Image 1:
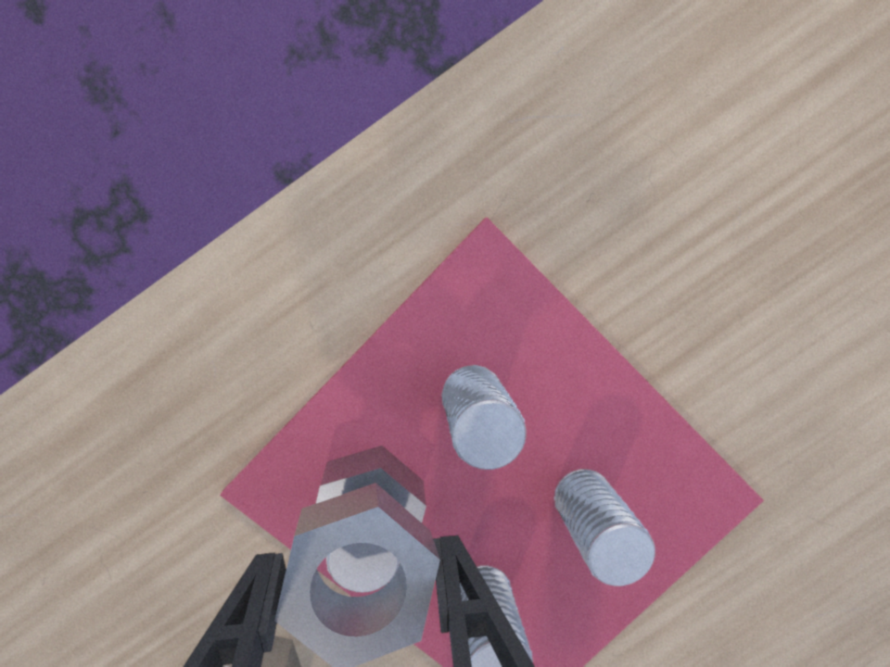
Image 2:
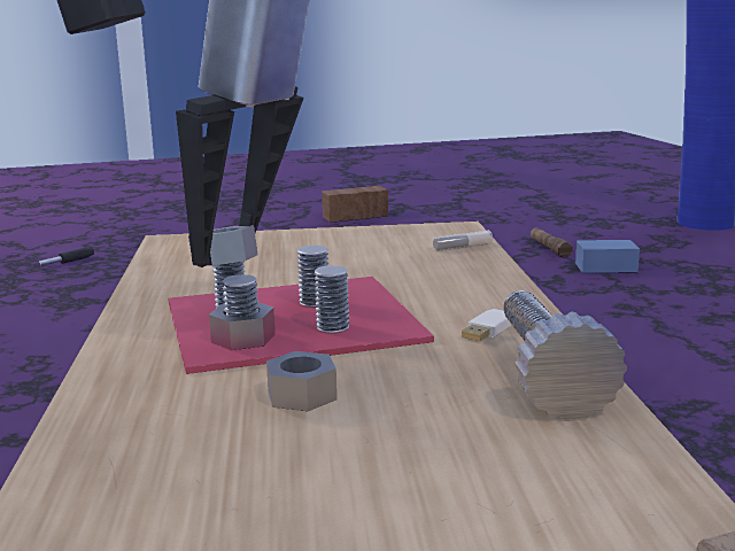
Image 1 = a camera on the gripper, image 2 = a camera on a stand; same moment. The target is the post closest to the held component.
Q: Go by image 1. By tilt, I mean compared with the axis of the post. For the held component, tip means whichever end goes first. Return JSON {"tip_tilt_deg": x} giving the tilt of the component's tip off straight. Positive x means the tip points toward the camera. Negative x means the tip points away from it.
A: {"tip_tilt_deg": -9.6}
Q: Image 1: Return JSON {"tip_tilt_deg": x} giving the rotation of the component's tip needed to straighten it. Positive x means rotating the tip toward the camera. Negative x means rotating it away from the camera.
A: {"tip_tilt_deg": 9.6}
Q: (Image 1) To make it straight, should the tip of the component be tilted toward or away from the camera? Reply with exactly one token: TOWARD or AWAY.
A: TOWARD
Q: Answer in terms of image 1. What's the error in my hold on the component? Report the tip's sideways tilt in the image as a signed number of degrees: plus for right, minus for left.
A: -2.9°
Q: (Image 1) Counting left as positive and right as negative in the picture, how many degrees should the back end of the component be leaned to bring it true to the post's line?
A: 2.9°
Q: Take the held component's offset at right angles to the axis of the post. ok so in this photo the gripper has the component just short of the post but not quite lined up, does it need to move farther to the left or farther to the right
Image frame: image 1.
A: farther to the right
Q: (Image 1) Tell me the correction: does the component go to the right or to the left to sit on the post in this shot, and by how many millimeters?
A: To the right, 1 millimeter
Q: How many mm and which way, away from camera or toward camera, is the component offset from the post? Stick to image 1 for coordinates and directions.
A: 9 mm toward the camera.
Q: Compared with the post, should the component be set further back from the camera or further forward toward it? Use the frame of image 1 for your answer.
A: Further back
